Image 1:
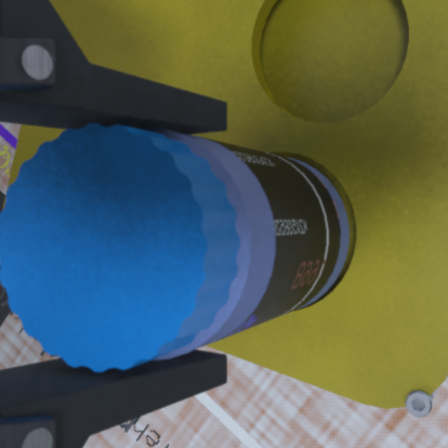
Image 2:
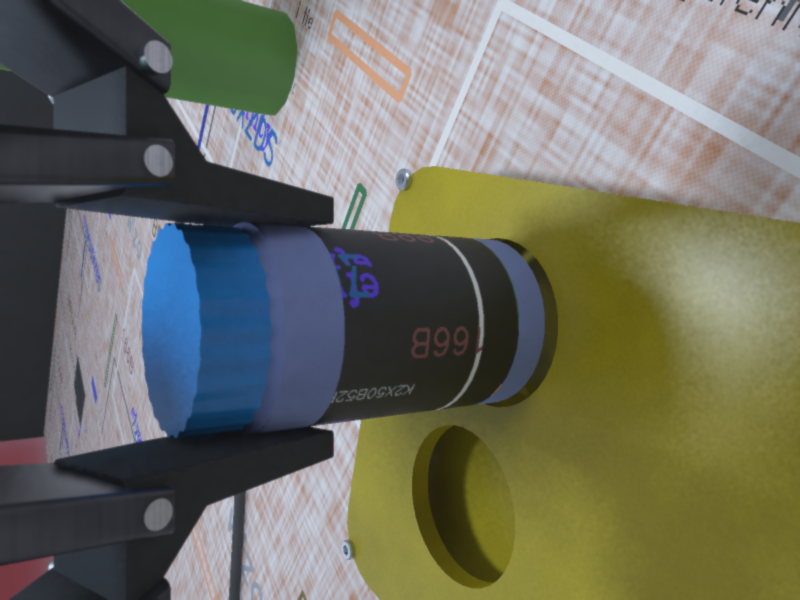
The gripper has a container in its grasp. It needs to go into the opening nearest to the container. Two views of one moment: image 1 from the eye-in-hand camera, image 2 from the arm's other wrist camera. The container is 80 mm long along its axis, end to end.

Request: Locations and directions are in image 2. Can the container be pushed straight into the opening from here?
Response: Yes. It's lined up and straight, so push it straight in.
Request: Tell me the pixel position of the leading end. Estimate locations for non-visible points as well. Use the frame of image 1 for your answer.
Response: (276, 234)
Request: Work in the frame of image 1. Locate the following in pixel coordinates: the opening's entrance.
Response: (278, 231)
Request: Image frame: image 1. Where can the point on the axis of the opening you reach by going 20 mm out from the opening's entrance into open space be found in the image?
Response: (249, 233)
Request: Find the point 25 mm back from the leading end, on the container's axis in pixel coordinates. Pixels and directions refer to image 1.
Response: (238, 236)
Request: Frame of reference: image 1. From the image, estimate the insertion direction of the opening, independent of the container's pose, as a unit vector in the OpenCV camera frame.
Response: [0.33, 0.00, 0.95]
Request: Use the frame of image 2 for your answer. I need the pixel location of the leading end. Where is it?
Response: (488, 320)
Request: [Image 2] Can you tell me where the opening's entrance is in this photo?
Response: (492, 322)
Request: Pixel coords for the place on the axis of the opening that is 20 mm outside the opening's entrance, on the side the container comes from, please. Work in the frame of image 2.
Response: (431, 324)
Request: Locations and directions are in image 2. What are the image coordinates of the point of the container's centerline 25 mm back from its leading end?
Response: (410, 322)
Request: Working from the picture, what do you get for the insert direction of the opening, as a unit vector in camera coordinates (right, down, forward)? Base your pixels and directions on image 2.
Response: [0.82, 0.00, 0.58]
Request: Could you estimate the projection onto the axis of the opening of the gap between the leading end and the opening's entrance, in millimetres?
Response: 1.4 mm
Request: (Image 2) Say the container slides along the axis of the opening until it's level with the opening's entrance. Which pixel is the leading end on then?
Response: (492, 320)
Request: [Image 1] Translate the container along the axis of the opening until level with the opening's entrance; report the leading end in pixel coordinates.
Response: (278, 233)
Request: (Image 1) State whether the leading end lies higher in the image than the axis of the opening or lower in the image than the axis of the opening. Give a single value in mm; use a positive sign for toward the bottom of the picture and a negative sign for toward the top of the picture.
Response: +0.5
